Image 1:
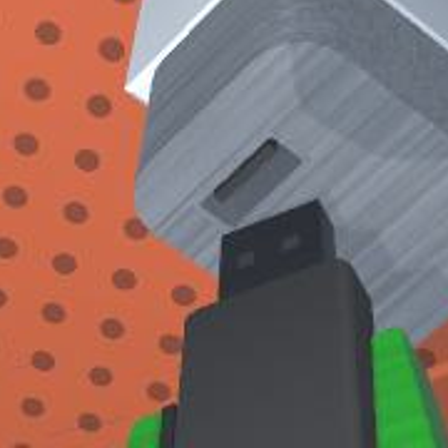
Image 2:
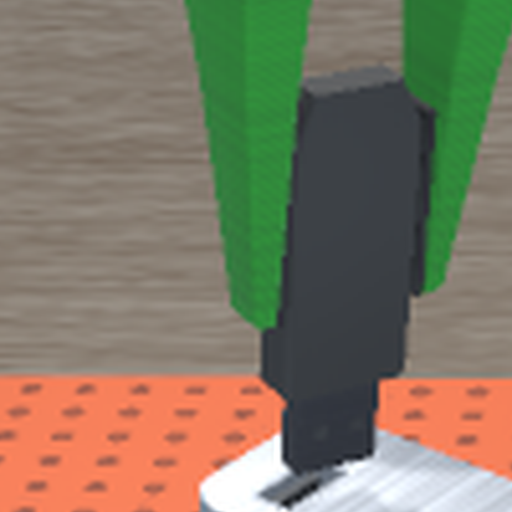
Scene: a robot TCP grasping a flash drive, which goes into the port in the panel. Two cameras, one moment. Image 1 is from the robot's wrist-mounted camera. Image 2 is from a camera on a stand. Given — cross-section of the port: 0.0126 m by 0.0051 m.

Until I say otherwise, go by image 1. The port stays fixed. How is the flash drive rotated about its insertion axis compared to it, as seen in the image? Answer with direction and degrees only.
clockwise 23 degrees
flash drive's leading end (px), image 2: [327, 460]
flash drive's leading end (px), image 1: [277, 230]
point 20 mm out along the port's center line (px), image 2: [308, 347]
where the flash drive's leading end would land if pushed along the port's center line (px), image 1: [277, 201]
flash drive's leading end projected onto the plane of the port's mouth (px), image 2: [325, 493]
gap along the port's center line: 5.1 mm

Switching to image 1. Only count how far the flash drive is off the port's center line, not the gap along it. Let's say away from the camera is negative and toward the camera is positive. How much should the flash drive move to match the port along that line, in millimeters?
+2.5 mm

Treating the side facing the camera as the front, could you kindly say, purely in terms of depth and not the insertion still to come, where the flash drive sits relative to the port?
Behind it
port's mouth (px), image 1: [250, 182]
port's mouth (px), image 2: [301, 484]
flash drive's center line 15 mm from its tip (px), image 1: [277, 330]

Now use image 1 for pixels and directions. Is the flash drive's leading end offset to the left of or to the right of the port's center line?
right
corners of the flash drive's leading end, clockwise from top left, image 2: [279, 462], [357, 442], [375, 457], [296, 477]

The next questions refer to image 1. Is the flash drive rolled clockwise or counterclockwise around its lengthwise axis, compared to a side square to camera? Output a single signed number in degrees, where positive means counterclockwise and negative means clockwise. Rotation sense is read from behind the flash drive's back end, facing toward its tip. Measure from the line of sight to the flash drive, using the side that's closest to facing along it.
+25
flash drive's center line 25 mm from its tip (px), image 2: [337, 284]
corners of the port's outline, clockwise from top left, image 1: [198, 204], [270, 135], [304, 160], [232, 228]
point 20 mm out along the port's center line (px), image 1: [247, 309]
